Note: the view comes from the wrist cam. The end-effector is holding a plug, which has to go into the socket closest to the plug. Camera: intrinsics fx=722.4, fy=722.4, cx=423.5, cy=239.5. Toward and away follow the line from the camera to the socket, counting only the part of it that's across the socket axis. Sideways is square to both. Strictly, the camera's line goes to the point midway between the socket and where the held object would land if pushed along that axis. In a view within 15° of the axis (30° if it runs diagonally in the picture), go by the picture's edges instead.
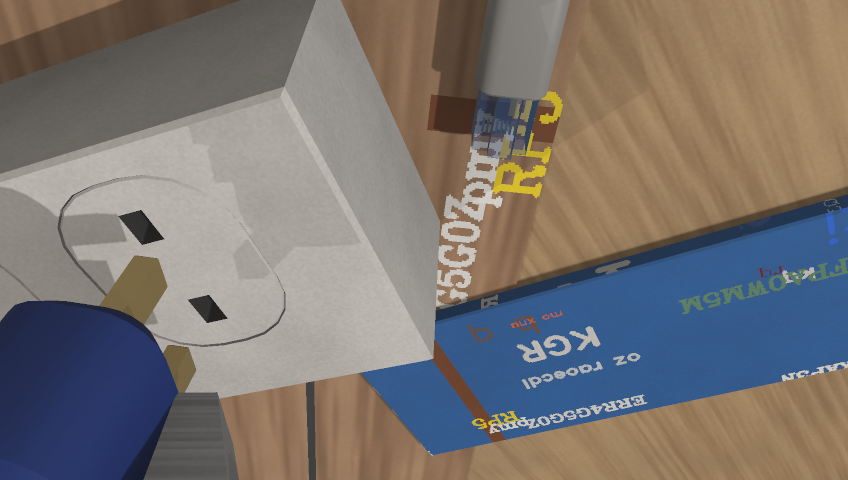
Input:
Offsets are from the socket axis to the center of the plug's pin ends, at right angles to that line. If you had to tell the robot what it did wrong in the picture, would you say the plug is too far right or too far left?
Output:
I'd say it's too far right.
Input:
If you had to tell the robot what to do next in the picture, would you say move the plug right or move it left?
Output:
I'd say move it left.
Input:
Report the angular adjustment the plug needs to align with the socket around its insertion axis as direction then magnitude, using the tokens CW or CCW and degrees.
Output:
CCW 20
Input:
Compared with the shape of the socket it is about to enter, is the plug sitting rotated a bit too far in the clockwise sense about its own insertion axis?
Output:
Yes
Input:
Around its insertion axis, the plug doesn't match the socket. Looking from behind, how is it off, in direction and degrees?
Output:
Clockwise by 20°
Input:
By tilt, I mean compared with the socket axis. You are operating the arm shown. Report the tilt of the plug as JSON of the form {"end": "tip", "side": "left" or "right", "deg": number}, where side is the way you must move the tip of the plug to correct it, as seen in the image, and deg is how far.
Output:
{"end": "tip", "side": "left", "deg": 7}
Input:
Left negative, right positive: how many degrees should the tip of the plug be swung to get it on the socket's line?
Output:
-7°
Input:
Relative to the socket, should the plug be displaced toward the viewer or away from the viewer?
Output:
Away from the viewer
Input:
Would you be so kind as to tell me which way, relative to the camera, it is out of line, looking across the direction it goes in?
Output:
Toward the camera
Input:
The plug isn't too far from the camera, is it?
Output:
No, it isn't.
